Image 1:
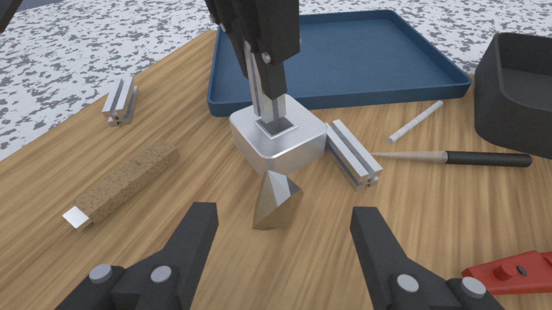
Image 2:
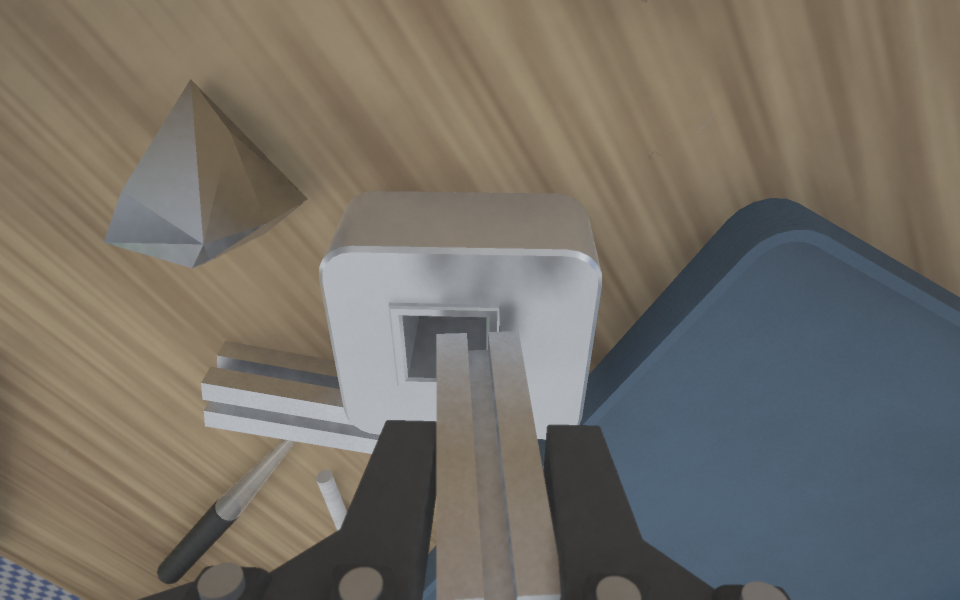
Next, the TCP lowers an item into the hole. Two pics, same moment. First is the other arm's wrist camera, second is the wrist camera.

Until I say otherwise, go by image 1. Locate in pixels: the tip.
(270, 114)
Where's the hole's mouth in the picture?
(275, 123)
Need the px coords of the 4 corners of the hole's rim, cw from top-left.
(258, 121), (279, 112), (293, 125), (272, 135)
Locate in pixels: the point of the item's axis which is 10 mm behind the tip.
(268, 100)
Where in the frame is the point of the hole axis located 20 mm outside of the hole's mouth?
(274, 97)
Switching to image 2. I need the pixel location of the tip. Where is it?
(477, 363)
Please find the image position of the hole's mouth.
(445, 350)
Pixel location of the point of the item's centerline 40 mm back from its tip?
(493, 559)
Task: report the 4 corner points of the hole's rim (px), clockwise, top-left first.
(401, 317), (486, 319), (485, 381), (407, 379)
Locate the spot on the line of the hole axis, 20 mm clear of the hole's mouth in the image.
(436, 428)
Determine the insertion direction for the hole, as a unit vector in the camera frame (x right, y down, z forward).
[0.04, -0.60, 0.80]
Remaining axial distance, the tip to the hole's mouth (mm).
4 mm
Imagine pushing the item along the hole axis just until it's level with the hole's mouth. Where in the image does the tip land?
(478, 350)
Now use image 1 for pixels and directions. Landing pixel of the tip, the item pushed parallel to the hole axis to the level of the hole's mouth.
(270, 118)
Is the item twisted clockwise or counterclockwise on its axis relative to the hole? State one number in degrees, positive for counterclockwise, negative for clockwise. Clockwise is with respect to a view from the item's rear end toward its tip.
0
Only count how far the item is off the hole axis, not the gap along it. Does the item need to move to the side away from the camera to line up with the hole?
No
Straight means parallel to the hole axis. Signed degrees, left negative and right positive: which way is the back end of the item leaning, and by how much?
-3°
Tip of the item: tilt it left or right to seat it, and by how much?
Left by 3°
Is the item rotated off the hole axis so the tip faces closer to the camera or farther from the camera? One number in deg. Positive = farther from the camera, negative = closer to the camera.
-4
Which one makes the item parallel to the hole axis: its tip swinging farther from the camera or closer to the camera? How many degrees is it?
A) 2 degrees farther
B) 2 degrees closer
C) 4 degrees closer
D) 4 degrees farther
D
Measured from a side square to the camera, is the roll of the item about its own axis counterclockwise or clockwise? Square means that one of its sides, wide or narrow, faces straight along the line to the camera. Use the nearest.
Counterclockwise
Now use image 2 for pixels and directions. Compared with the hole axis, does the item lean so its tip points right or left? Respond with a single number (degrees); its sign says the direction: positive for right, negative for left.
-5
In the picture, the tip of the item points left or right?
left
